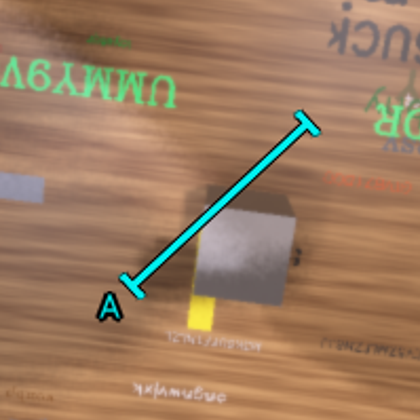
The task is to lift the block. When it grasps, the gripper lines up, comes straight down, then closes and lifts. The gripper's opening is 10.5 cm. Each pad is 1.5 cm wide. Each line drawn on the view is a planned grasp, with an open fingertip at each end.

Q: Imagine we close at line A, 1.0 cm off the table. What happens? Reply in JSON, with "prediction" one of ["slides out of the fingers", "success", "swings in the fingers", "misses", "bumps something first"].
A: {"prediction": "slides out of the fingers"}
